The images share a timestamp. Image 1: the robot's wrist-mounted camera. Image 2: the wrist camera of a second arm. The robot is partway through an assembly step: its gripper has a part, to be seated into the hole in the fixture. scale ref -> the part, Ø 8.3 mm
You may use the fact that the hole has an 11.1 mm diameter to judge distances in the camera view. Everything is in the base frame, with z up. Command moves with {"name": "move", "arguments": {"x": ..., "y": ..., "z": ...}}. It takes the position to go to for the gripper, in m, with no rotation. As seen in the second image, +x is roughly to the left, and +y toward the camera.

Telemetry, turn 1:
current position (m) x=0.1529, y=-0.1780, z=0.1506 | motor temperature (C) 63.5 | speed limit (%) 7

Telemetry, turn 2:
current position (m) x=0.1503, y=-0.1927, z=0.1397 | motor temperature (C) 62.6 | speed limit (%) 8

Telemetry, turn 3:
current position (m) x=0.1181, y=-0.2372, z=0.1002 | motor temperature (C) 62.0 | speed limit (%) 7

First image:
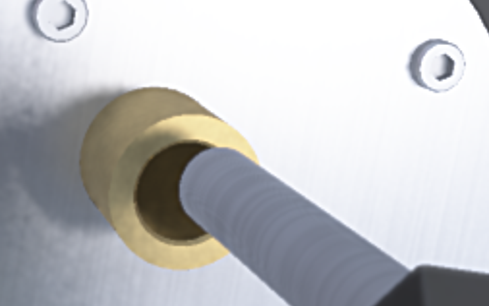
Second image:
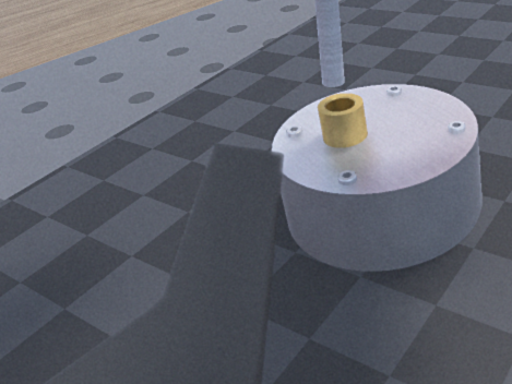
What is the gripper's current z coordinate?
0.1002 m
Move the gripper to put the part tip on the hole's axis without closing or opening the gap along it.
{"name": "move", "arguments": {"x": 0.1165, "y": -0.2345, "z": 0.1002}}
